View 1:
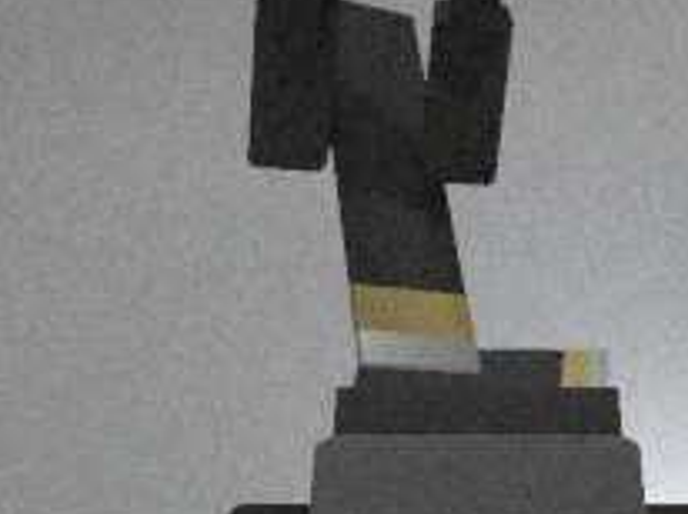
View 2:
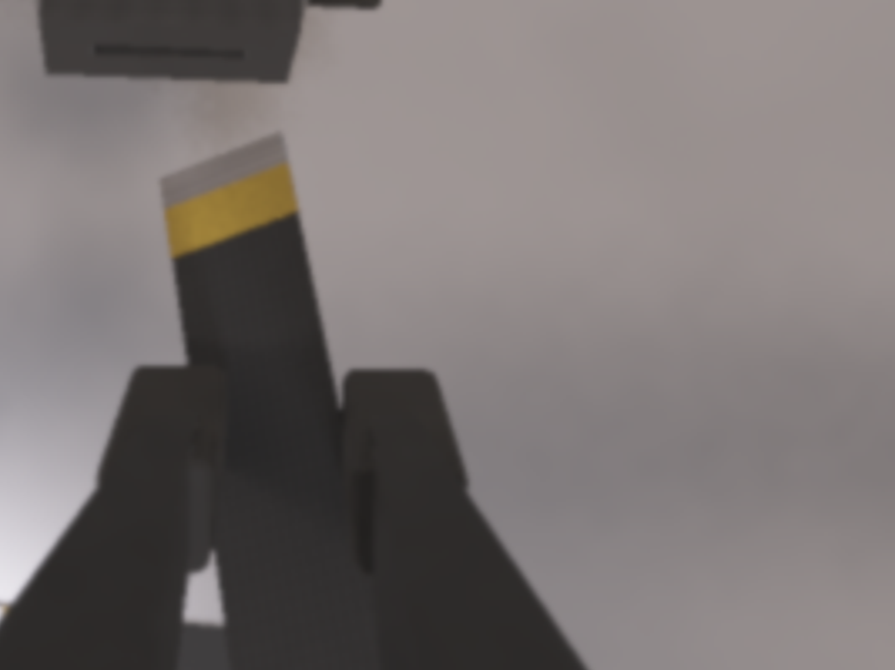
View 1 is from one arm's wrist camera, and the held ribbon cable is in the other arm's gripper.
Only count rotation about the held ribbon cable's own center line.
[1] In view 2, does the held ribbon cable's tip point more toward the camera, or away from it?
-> Away

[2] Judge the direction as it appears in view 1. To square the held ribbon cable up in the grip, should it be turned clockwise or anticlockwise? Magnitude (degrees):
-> 26 degrees anticlockwise
